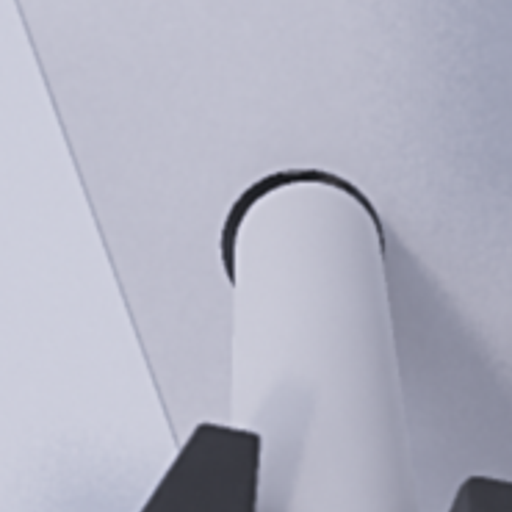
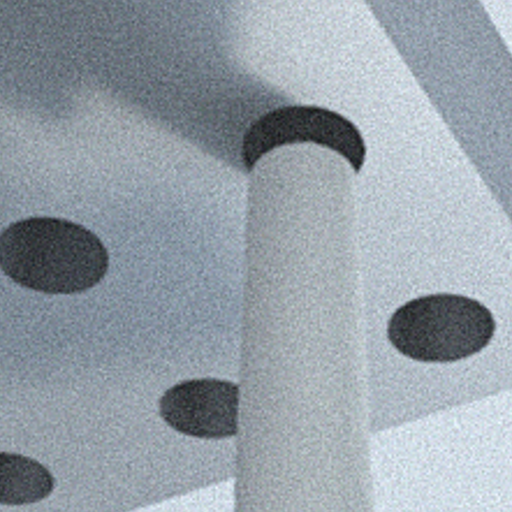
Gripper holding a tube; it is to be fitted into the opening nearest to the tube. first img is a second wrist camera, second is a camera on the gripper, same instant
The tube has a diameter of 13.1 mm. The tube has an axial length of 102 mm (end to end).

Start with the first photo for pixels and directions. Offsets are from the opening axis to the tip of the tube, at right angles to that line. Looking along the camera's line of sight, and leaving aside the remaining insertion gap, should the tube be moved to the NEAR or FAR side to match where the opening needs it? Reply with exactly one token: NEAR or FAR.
FAR
